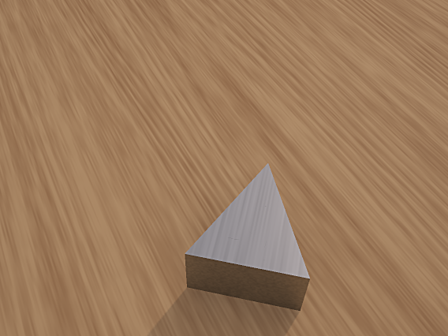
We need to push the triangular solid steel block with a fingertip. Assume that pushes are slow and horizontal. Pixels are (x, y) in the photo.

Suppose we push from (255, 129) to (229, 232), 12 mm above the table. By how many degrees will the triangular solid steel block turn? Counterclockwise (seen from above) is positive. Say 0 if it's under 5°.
0
